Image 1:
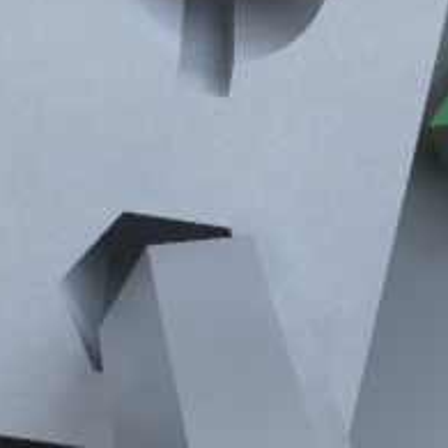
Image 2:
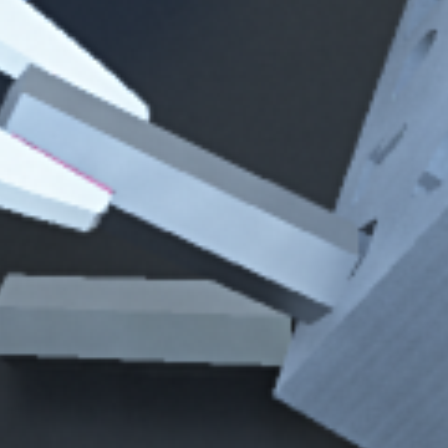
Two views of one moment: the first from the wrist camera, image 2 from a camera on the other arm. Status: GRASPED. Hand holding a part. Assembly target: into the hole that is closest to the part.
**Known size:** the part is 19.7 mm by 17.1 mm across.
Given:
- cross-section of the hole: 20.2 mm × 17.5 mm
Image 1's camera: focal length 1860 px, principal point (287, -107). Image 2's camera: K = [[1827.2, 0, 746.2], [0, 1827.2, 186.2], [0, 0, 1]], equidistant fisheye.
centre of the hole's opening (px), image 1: (161, 300)
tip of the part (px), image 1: (202, 319)
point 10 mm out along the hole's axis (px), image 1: (157, 359)
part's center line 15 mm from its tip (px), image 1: (225, 415)
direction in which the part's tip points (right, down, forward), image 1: [-0.18, -0.35, 0.92]
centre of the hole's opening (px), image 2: (346, 264)
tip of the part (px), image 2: (333, 275)
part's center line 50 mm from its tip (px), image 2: (81, 154)
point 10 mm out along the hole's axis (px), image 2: (300, 235)
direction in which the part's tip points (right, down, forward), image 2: [0.77, 0.42, 0.49]
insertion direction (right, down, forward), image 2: [0.77, 0.53, 0.37]
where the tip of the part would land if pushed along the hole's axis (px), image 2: (341, 280)
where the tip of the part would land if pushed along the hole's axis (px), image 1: (202, 310)

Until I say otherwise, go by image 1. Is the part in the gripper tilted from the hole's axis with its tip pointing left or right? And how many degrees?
left, 9.0 degrees

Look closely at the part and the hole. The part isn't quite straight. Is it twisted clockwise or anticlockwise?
anticlockwise

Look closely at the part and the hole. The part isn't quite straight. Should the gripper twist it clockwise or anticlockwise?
clockwise

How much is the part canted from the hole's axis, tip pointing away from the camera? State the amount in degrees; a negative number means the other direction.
-1.4

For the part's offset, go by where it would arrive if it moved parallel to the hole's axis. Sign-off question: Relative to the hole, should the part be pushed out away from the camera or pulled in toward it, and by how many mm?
In toward the camera, 1 mm

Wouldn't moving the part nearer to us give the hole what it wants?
Yes

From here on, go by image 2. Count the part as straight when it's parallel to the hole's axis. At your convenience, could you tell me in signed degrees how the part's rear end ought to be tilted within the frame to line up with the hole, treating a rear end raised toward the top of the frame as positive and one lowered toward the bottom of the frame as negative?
+6.2°

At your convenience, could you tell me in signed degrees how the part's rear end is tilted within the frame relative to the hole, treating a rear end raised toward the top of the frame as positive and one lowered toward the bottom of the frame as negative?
-6.2°

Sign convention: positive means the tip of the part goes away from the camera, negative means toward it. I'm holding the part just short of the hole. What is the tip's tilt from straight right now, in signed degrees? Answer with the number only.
6.7

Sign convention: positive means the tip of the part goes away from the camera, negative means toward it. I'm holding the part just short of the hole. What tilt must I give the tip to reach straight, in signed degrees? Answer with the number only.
-6.7

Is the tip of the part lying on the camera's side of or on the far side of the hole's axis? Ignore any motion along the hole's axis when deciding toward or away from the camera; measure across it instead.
camera's side
